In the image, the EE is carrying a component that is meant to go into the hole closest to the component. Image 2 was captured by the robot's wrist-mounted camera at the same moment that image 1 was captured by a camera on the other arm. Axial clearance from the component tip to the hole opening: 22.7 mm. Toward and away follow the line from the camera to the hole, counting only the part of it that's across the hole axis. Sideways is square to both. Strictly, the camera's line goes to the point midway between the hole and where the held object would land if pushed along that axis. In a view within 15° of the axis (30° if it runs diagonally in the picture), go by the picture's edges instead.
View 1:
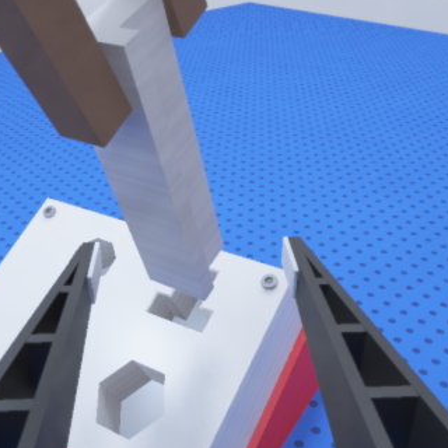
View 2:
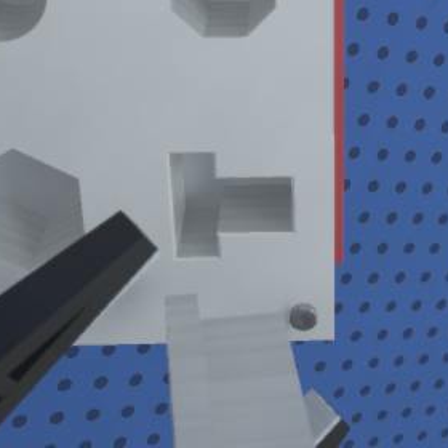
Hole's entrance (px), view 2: (232, 207)
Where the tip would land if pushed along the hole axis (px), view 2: (233, 256)
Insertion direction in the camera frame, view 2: [-0.03, -0.39, 0.92]
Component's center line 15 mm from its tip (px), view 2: (235, 405)
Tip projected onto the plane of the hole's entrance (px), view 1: (216, 304)
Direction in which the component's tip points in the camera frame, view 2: [-0.18, -0.39, 0.90]
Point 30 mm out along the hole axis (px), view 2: (220, 313)
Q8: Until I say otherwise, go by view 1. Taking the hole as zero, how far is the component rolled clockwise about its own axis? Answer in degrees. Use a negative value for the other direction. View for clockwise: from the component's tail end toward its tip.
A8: +1
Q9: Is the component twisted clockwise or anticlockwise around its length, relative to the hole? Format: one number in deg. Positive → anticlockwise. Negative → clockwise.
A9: -1
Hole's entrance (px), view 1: (188, 293)
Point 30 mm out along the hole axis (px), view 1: (155, 240)
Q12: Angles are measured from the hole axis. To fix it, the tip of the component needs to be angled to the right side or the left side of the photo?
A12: It needs to be angled to the right side.
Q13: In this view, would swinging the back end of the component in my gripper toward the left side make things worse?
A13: No
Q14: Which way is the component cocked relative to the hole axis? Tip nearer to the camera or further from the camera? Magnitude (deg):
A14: 4° nearer
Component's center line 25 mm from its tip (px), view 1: (173, 199)
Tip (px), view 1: (194, 265)
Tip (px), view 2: (225, 338)
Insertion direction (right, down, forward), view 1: [0.28, 0.53, 0.80]
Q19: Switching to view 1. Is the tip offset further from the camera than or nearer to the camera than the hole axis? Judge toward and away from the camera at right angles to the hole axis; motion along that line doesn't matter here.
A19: Nearer
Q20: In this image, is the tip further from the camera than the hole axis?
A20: No
